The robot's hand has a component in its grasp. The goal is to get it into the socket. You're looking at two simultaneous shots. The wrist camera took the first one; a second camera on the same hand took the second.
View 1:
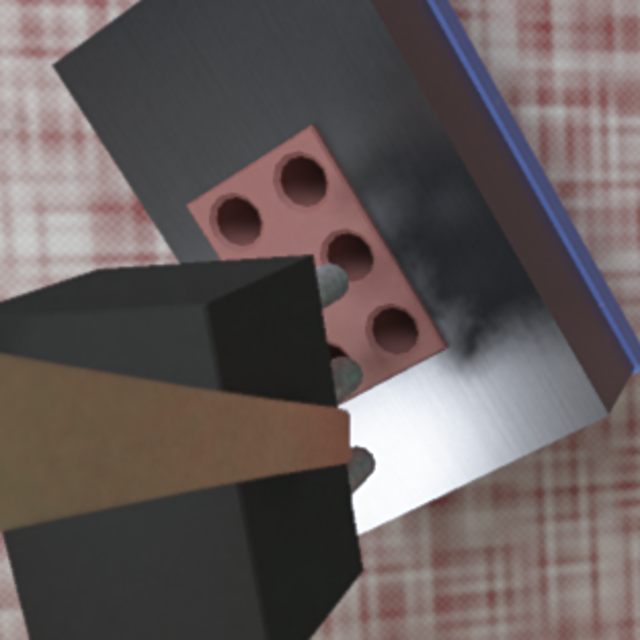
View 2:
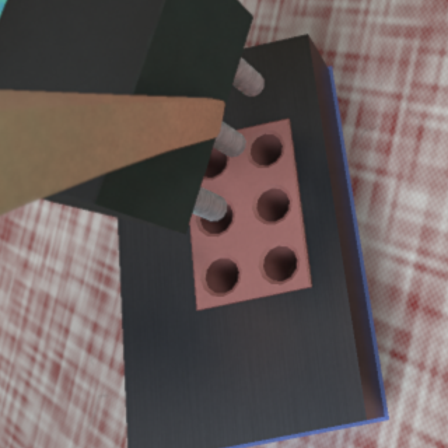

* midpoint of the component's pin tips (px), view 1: (300, 376)
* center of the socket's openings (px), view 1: (315, 277)
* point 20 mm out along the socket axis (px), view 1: (247, 315)
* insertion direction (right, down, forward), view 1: [0.20, -0.34, 0.92]
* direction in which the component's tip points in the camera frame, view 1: [0.14, -0.30, 0.94]
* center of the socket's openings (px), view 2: (243, 210)
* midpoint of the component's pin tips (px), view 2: (205, 139)
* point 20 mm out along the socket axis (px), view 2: (208, 187)
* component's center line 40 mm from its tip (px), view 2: (83, 65)
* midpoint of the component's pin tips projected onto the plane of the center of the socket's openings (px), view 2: (236, 164)
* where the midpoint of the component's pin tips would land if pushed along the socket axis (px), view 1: (355, 337)

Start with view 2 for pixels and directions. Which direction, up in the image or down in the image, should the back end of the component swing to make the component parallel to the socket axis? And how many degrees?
up, 2°

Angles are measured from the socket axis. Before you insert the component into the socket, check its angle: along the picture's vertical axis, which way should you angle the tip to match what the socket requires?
Down

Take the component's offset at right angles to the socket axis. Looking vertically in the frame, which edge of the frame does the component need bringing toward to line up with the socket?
The bottom edge

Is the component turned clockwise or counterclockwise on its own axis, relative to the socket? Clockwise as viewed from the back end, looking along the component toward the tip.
clockwise

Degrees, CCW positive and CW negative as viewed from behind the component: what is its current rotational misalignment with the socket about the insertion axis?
-24°

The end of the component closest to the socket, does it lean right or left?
It leans right.

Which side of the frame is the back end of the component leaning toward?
Left
